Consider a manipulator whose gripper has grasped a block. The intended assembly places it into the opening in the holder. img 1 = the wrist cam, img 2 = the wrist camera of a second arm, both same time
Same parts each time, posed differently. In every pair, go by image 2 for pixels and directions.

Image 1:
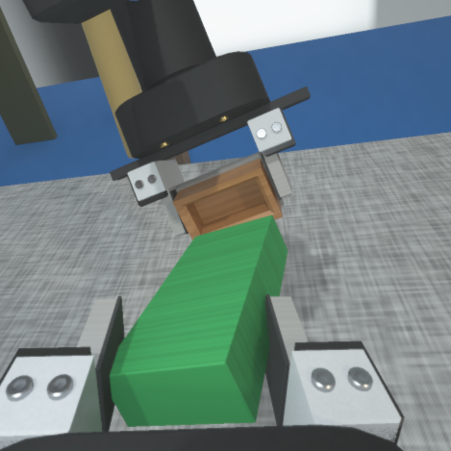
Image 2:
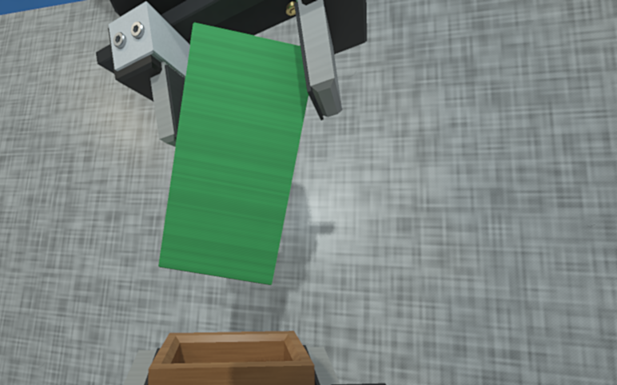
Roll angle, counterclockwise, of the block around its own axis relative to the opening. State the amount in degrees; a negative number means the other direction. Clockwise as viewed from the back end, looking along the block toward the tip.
0

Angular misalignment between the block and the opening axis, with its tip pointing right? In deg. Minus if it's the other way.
-10

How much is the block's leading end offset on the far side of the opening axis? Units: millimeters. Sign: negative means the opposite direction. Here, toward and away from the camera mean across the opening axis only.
6.4

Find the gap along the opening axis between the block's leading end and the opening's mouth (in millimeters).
26.1 mm

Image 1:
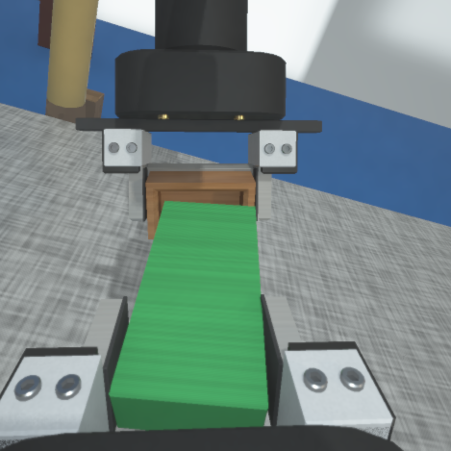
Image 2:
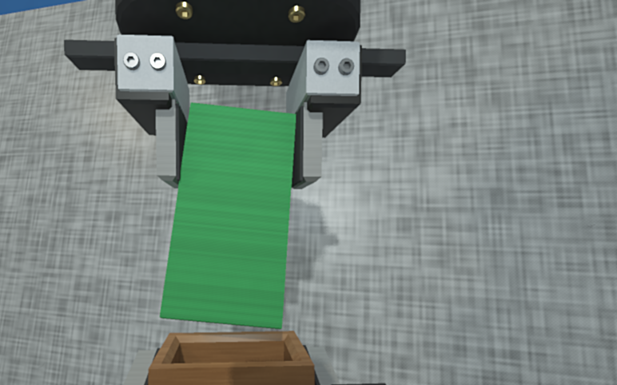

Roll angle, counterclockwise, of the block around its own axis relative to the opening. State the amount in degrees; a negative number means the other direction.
-1

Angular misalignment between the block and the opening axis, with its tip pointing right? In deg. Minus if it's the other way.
-6

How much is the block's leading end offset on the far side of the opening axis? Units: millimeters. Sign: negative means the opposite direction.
-1.2

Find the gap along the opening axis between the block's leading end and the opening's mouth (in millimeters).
9.6 mm
